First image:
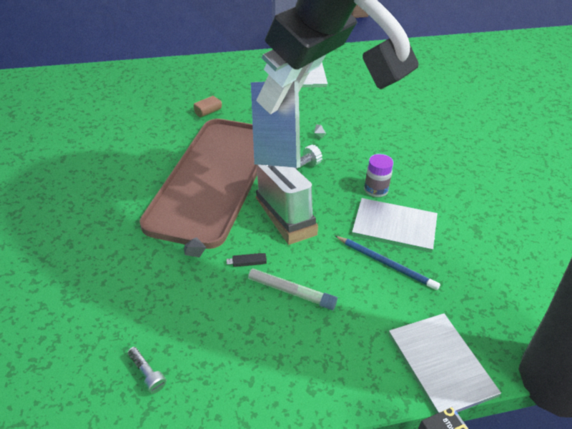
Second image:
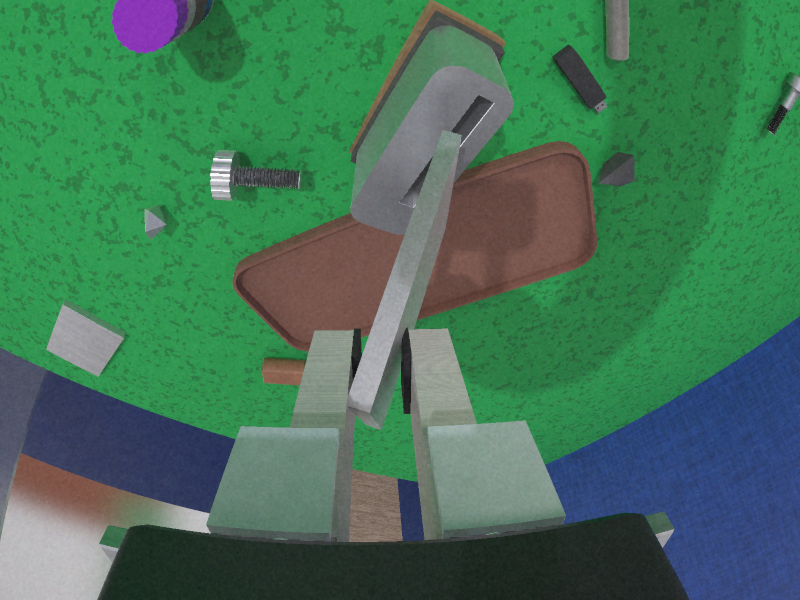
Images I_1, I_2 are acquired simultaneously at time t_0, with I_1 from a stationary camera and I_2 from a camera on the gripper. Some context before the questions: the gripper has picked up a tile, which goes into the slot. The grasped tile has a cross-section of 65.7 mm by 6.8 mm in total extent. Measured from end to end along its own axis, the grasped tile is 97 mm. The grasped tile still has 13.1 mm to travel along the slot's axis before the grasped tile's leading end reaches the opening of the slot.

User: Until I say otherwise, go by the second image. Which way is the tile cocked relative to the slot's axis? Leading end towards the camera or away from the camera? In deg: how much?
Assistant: towards, 9°

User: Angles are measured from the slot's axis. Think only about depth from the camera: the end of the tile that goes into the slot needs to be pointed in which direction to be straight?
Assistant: Away from the camera

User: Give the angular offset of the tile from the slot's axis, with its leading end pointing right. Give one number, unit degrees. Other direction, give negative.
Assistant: 19

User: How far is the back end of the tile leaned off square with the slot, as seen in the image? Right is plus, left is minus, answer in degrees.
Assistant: -19°

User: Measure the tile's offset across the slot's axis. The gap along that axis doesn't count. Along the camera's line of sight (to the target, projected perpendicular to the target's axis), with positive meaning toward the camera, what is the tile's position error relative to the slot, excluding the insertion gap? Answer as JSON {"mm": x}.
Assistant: {"mm": -5}

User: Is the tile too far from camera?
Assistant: Yes

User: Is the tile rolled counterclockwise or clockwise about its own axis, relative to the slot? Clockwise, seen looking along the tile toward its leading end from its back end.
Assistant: counterclockwise
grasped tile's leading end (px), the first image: (276, 165)
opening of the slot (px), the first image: (281, 176)
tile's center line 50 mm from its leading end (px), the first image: (275, 123)
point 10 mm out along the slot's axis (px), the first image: (280, 169)
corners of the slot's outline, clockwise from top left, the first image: (266, 165), (272, 164), (296, 187), (291, 189)
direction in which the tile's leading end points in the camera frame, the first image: [0.03, 0.97, 0.22]
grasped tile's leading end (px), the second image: (444, 186)
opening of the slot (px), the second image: (442, 156)
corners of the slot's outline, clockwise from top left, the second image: (478, 95), (493, 103), (413, 207), (399, 202)
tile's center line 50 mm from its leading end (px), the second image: (408, 294)
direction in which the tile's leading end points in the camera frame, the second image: [0.29, -0.89, 0.34]
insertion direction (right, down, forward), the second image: [-0.01, -0.84, 0.54]
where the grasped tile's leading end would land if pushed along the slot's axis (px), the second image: (442, 166)
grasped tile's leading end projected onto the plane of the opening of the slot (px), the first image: (277, 175)

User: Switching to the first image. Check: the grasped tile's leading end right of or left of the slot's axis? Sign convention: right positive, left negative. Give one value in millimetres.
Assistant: -4

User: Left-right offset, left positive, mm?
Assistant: 4 mm
